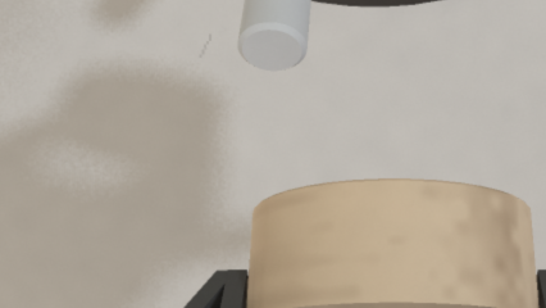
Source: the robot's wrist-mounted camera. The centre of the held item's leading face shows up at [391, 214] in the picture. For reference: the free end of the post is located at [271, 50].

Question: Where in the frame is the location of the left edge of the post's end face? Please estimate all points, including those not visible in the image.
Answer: [242, 49]
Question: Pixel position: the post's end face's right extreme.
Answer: [301, 52]
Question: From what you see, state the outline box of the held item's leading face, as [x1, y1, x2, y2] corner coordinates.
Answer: [253, 177, 529, 242]
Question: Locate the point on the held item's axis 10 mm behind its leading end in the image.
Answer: [392, 297]
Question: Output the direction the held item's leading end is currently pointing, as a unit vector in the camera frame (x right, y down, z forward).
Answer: [0.00, -0.87, 0.49]
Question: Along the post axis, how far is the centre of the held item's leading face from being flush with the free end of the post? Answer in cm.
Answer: 1.75 cm
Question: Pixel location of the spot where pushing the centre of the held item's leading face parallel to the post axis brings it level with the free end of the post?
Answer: [390, 107]
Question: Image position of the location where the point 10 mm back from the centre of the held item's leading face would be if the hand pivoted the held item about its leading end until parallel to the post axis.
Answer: [392, 286]
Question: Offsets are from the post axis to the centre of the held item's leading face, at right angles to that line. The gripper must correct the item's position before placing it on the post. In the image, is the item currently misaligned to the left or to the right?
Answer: To the right
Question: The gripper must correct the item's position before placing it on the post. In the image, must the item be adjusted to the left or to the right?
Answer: To the left
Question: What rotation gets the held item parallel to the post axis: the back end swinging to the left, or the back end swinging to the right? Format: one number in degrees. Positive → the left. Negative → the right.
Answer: 1
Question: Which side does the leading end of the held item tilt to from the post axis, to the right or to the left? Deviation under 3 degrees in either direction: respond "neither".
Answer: neither
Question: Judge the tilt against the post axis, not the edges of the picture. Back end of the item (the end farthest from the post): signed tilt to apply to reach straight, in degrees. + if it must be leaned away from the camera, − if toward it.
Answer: -21°
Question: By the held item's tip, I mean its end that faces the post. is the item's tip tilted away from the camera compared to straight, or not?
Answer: no
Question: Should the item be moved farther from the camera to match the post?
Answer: No
